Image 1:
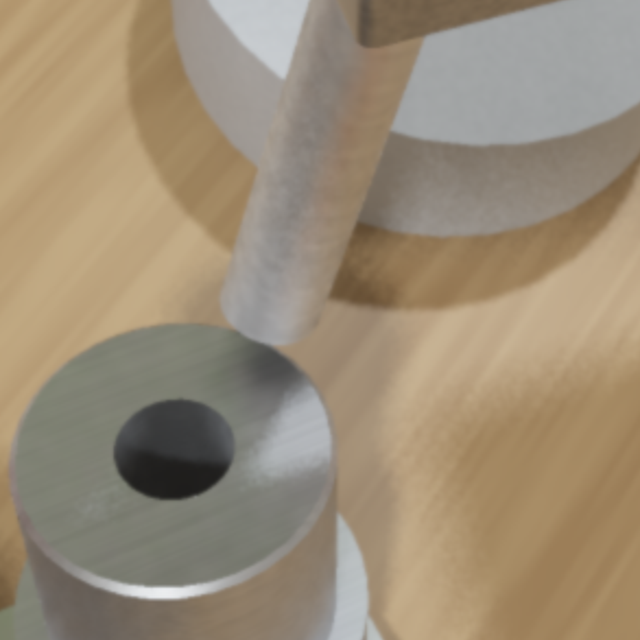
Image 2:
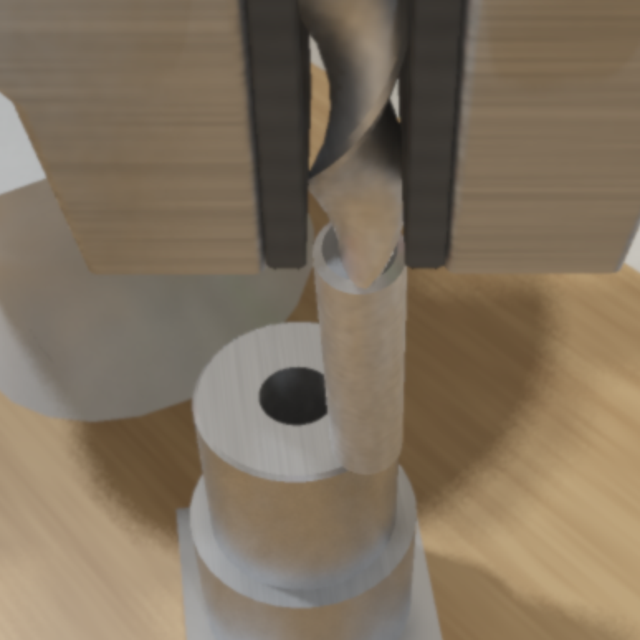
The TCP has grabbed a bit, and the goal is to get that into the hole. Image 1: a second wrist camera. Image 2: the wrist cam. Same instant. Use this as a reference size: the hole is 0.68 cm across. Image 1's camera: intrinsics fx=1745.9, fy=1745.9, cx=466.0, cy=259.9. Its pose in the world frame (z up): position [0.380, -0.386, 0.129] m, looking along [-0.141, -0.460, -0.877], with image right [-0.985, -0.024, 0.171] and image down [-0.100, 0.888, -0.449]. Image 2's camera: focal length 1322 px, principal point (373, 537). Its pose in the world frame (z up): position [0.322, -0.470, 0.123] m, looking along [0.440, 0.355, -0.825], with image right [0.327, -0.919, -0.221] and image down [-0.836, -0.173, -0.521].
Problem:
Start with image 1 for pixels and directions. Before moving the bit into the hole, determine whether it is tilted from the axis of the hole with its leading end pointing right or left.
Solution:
Left
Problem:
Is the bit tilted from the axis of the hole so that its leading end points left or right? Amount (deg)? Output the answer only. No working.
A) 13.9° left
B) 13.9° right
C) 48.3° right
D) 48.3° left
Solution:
A
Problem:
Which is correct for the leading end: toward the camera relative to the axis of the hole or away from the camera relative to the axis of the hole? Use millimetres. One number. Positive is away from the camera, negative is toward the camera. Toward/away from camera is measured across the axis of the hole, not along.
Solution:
7.4
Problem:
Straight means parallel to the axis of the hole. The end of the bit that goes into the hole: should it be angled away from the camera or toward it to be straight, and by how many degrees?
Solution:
Away from the camera, 1.6°
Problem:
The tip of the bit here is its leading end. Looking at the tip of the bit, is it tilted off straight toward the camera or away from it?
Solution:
Toward
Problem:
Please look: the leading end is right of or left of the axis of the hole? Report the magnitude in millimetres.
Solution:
Right, 5.9 mm
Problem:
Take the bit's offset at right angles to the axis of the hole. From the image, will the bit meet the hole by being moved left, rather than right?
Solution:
Yes
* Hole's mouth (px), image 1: (174, 448)
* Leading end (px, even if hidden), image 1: (268, 311)
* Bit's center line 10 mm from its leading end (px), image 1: (307, 194)
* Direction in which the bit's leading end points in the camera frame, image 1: [-0.29, 0.65, 0.70]
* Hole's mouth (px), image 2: (297, 395)
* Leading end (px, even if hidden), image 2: (366, 444)
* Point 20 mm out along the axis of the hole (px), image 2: (287, 222)
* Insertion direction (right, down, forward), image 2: [-0.01, 0.56, 0.83]
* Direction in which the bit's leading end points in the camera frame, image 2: [0.01, 0.35, 0.94]
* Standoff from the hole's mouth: 2.3 mm
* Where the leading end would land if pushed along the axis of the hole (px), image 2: (366, 461)
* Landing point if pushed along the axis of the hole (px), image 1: (269, 334)
